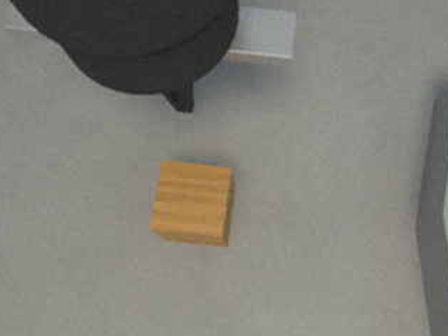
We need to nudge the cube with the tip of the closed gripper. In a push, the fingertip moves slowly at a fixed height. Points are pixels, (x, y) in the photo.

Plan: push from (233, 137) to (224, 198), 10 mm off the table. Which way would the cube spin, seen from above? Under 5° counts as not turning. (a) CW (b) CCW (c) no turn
a

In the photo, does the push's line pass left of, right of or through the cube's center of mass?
Right of it

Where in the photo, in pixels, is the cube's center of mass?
(196, 206)

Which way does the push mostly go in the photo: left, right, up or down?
down
